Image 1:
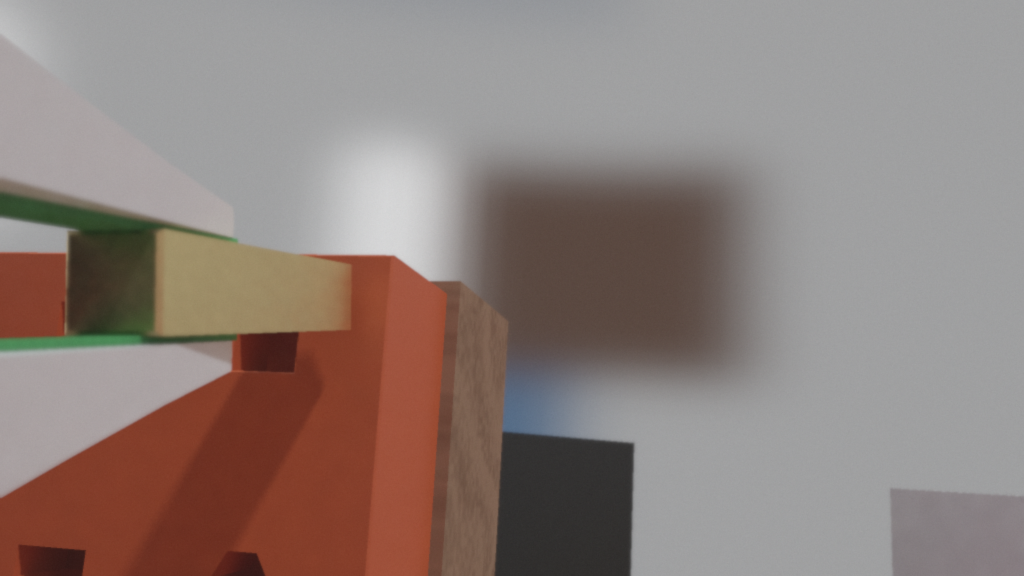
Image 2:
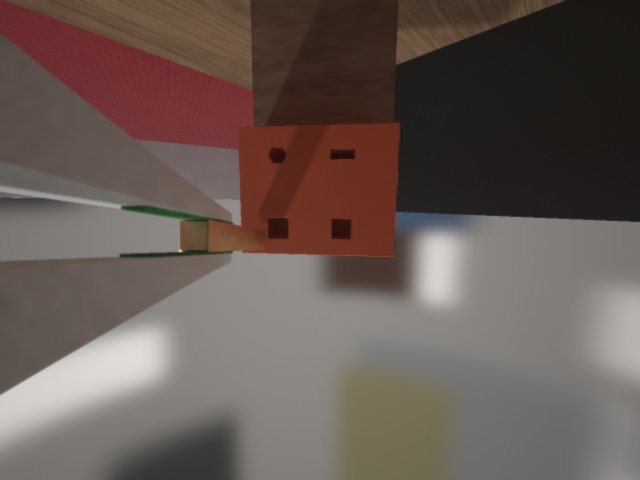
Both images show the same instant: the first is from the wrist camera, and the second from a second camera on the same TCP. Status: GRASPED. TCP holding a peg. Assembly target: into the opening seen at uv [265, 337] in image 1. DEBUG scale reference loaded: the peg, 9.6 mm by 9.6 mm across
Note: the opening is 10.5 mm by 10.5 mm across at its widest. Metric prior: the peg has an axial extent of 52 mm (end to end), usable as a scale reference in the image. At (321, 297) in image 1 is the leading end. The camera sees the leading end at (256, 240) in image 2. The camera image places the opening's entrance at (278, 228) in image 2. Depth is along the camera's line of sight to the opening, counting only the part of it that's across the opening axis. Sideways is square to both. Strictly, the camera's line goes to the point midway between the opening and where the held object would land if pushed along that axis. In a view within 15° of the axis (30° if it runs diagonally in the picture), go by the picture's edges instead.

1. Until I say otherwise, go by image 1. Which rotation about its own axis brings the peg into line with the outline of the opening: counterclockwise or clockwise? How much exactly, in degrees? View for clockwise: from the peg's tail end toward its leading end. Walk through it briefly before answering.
Across its leading end, its midline runs from (321, 326) to (321, 268)
Matched to the opening, that would run from (320, 326) to (322, 268)
So it's rolled about 1° counterclockwise
Answer: Clockwise, 1°

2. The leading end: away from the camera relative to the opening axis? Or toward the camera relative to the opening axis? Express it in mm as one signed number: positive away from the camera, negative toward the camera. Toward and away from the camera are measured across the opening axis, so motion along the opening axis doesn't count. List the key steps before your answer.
Image 1: leading end at (321, 297), opening at (265, 337)
Image 2: leading end at (256, 240), opening at (278, 228)
Let g be the gap along the axis, d the offset away from image 1's camera, and s the offset downward in image 1
s ≈ -8.7 mm
In image 1 it looks -5.7 mm out along the axis: 0.47 g + 0.88 d + 0.06 s = -5.7
In image 2 it looks 12.1 mm out along the axis: 0.26 g - 0.74 d - 0.62 s = 12.1
Solving: g = 3.6 mm, d = -7.8 mm
Answer: -7.8

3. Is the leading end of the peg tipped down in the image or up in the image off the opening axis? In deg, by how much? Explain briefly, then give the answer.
Leading end at (321, 297)
50 mm back along its center line: (126, 283)
If it were straight, that would be at (110, 196)
The difference has a component of 75.1 px down in the image
At about 10.75 px/mm, that's 75.1 / 10.75 = 7.0 mm
Its tail end leans asin(7.0 / 50) = 8° that way, so its leading end points up in the image
Answer: Up, 8°

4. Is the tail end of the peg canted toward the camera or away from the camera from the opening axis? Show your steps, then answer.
If it were straight, the peg would be seen about 26° from end-on
It's seen about 21° from end-on
Its tail end leans 26 - 21 = 5° toward the camera, so its leading end points away from the camera
Answer: Toward
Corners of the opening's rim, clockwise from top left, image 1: (237, 303), (300, 304), (293, 372), (230, 370)
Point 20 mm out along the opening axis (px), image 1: (195, 315)
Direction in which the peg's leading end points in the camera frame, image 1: [0.15, 0.03, 0.99]
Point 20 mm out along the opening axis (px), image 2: (267, 232)
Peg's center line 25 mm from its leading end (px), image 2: (234, 238)
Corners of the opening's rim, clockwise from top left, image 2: (267, 217), (288, 218), (288, 238), (268, 238)
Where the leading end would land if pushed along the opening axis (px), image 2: (259, 239)
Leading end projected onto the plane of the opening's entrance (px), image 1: (330, 301)

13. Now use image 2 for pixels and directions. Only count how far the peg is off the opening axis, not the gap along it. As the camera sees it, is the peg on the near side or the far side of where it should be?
the far side

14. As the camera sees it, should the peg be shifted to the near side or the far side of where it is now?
the near side
